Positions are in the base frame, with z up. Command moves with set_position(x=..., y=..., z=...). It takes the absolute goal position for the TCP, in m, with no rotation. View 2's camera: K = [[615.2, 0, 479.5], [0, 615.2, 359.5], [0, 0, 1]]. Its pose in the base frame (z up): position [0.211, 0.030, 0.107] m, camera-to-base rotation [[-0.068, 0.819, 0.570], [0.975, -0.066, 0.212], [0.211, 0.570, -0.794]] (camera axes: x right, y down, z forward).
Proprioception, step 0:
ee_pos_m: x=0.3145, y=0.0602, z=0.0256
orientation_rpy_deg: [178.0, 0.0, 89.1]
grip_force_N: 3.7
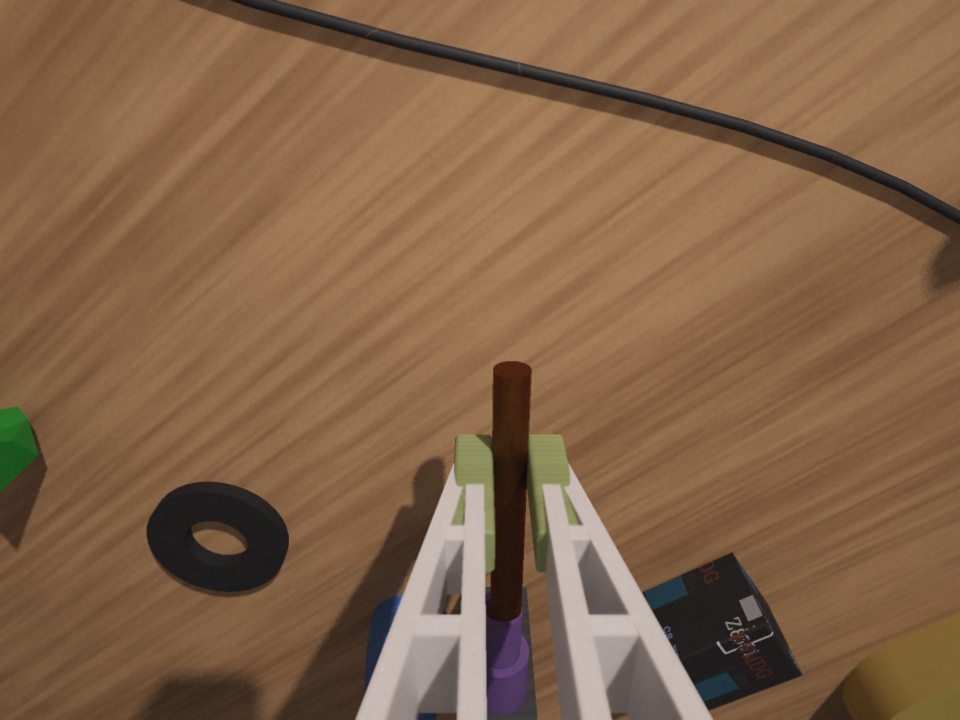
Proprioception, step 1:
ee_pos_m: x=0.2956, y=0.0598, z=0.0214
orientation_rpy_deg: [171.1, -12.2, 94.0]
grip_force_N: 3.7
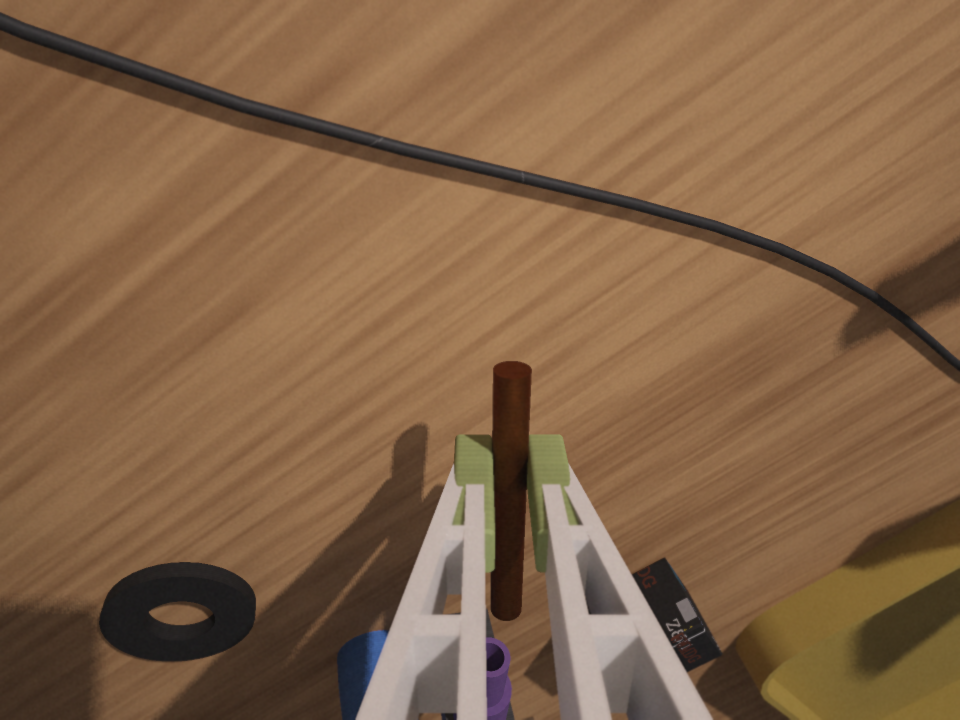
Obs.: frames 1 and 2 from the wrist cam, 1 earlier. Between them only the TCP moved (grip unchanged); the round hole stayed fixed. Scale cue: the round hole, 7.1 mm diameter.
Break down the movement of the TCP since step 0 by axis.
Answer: x=-0.0189, y=-0.0004, z=-0.0042
